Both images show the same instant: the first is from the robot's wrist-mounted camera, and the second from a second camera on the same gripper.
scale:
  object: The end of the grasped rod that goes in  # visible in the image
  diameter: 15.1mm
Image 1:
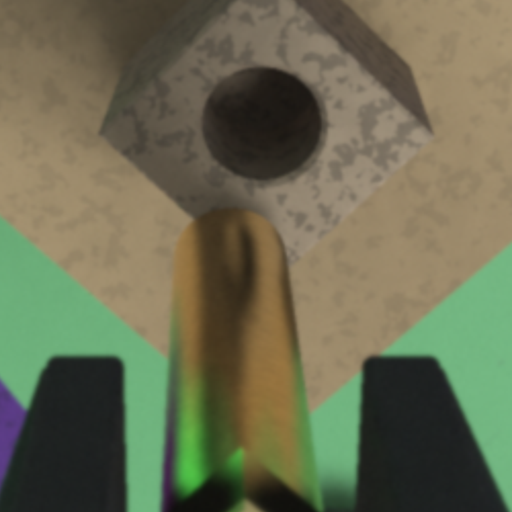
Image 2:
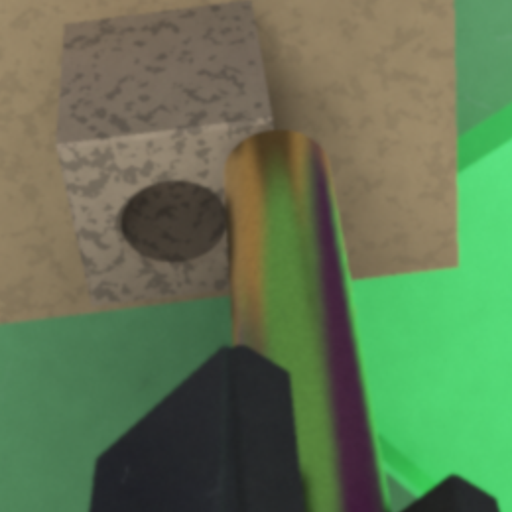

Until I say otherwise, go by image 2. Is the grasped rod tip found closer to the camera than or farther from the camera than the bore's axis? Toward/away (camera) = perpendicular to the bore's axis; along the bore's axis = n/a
closer

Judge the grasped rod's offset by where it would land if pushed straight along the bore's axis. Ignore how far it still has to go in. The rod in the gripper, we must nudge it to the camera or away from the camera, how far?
Away from the camera, 10.0 mm.

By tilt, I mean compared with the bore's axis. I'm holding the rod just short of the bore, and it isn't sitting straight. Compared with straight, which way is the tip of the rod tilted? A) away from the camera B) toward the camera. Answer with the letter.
A

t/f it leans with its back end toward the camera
true

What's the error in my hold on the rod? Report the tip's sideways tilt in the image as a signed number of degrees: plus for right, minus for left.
2°

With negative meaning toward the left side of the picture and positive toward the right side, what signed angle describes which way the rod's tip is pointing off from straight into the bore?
+2°
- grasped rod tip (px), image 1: (230, 260)
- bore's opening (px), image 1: (261, 126)
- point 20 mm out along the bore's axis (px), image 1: (259, 182)
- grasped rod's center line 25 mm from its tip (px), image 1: (234, 351)
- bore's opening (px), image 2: (174, 226)
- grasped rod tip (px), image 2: (277, 173)
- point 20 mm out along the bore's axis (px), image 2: (180, 328)
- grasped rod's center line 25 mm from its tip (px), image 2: (291, 299)
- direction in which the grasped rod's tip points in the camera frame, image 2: [0.00, -0.48, 0.88]
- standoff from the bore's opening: 2.7 mm
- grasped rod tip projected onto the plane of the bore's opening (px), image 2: (274, 161)
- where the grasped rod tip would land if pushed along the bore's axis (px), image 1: (230, 251)
